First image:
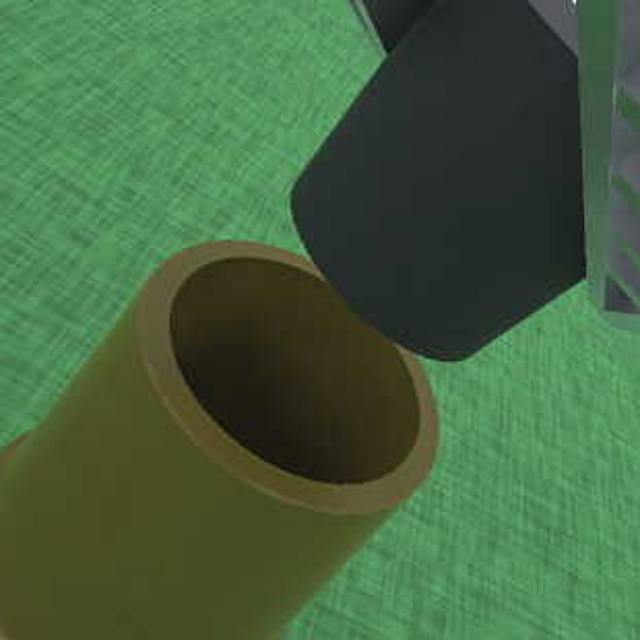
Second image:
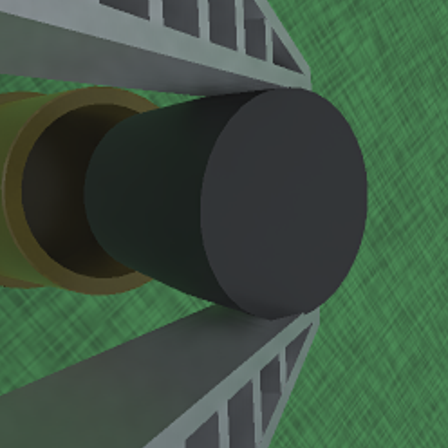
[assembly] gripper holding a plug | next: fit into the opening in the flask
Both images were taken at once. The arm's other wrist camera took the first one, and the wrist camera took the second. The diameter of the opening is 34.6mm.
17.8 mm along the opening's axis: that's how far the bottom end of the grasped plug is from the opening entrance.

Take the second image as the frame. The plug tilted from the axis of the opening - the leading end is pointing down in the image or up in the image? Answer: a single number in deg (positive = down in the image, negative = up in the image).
-3

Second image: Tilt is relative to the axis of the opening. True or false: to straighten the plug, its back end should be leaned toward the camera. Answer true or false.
true

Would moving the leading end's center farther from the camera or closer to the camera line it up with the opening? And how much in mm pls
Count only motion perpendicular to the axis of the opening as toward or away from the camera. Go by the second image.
0.3 mm closer

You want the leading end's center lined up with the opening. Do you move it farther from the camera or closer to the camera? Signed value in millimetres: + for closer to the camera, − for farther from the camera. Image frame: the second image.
0.3

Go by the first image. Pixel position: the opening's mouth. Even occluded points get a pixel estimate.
[304, 361]

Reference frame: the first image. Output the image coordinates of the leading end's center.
[390, 261]

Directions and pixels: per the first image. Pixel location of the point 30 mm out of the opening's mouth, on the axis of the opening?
[451, 188]

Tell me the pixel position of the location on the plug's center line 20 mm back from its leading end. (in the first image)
[508, 147]

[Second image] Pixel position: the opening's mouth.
[109, 191]

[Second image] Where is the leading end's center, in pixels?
[156, 191]

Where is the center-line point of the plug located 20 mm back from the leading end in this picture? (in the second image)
[227, 198]

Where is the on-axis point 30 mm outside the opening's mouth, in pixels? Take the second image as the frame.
[190, 192]

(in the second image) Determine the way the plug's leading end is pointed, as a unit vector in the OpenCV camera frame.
[-0.76, -0.07, 0.65]

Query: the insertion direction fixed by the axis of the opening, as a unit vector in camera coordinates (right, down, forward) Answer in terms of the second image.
[-0.68, -0.02, 0.73]

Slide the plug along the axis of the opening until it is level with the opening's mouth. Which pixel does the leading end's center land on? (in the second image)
[111, 191]

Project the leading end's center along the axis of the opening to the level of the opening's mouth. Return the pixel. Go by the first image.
[306, 360]
